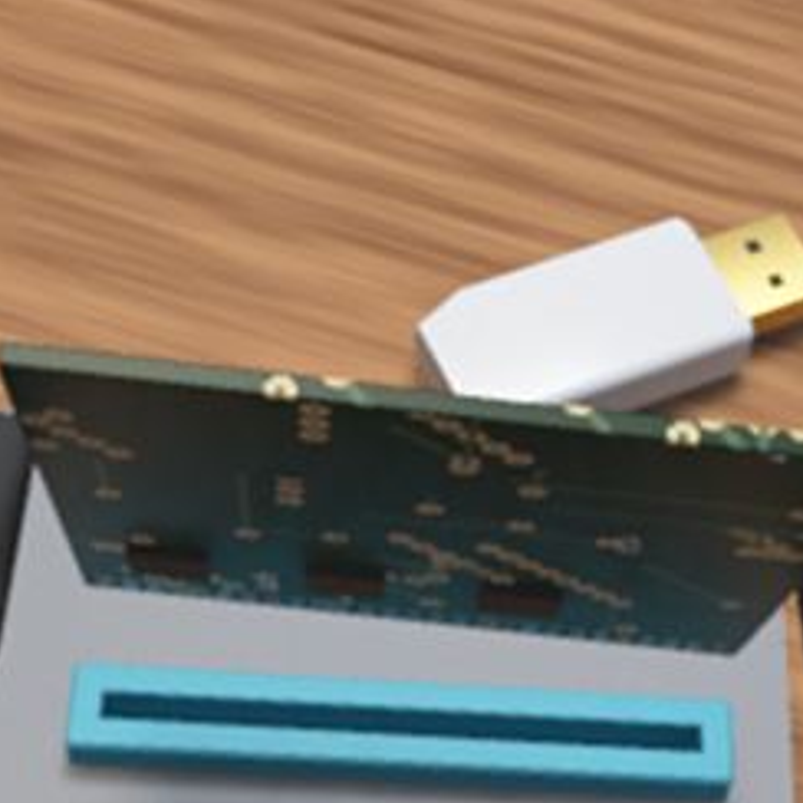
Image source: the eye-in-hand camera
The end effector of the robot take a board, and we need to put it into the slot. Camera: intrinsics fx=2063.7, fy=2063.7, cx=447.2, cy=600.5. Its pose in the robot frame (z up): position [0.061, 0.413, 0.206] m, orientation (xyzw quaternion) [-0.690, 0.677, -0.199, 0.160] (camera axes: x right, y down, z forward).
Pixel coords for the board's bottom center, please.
[413, 613]
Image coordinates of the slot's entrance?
[403, 721]
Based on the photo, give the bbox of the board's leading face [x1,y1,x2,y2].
[95, 569, 726, 656]
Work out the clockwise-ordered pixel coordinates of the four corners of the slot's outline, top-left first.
[103, 690], [701, 725], [702, 752], [99, 717]
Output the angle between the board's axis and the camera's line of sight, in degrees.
14°
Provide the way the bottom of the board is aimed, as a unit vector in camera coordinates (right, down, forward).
[-0.07, 0.24, 0.97]
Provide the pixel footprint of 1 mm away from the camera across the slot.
9.5
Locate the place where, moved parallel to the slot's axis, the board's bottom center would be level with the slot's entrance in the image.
[403, 724]
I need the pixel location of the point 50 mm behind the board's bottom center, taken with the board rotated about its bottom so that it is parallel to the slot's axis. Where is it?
[446, 238]
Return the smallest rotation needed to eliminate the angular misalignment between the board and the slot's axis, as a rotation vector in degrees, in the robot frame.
[-1, 15, 0]
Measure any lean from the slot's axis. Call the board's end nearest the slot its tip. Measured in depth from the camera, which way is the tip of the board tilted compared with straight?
Away from the camera
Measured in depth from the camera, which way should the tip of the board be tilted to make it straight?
Toward the camera
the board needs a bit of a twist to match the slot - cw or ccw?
ccw
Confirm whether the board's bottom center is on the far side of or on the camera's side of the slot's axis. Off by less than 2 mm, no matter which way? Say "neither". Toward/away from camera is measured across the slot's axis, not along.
neither
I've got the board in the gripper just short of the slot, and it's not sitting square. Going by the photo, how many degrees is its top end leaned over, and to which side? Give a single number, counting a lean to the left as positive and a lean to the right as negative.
-2°
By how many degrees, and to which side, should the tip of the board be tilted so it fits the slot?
2° to the right
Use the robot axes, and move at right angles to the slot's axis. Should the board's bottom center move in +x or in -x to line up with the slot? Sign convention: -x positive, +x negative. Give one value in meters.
-0.0003
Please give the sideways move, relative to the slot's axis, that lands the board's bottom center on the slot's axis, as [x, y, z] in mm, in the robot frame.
[0.3, 0.0, 0.0]
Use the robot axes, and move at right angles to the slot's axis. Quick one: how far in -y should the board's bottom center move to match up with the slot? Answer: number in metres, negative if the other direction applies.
0.0000
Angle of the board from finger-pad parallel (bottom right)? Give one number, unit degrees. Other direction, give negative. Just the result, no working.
8
